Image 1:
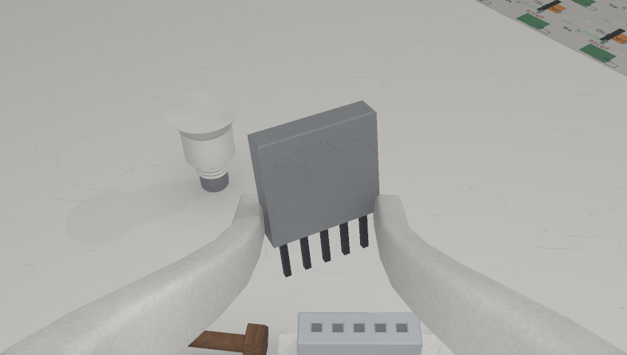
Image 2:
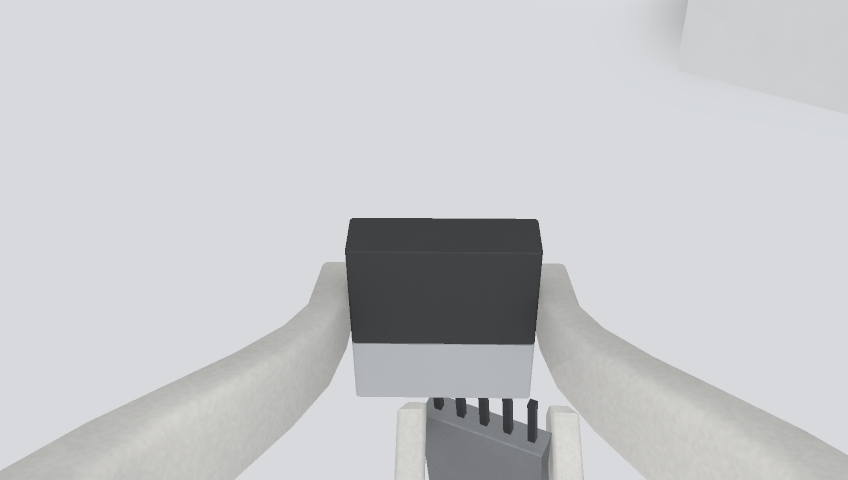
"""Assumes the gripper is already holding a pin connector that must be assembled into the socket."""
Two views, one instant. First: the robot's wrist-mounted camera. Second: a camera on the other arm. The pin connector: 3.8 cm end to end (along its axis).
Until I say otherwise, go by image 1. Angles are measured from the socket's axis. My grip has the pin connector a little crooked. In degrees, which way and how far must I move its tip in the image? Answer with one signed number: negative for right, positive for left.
4°
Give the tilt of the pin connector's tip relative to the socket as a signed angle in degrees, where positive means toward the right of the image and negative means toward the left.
+4°
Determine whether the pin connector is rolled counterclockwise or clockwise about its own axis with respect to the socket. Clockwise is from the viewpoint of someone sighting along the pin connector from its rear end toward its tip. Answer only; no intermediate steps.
counterclockwise
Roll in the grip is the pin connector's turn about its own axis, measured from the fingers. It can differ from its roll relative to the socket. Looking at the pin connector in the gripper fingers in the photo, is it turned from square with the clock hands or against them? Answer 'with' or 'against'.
against
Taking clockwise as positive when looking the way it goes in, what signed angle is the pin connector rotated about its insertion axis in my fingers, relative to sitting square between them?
-25°
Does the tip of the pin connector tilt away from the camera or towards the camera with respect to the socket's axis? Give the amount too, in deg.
6 deg towards
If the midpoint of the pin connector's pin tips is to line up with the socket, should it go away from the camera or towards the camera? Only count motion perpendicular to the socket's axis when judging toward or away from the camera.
towards
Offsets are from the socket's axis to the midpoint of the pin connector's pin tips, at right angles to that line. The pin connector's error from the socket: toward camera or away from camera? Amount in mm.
Away from camera, 10.2 mm.
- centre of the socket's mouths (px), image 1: (359, 326)
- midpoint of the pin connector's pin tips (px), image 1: (326, 259)
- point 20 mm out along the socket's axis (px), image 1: (361, 272)
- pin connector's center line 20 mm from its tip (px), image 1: (319, 192)
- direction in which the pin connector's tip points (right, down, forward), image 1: [0.09, 0.81, 0.57]
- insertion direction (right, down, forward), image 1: [0.02, 0.75, 0.66]
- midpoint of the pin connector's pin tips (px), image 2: (482, 386)
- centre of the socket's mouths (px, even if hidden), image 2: (442, 379)
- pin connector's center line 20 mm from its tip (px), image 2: (486, 446)
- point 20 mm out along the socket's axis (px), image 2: (442, 455)
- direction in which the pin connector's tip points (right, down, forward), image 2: [-0.08, -0.74, -0.66]
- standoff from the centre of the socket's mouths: 1.22 cm
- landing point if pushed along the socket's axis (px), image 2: (484, 339)
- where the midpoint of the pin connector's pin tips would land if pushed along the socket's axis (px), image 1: (327, 291)
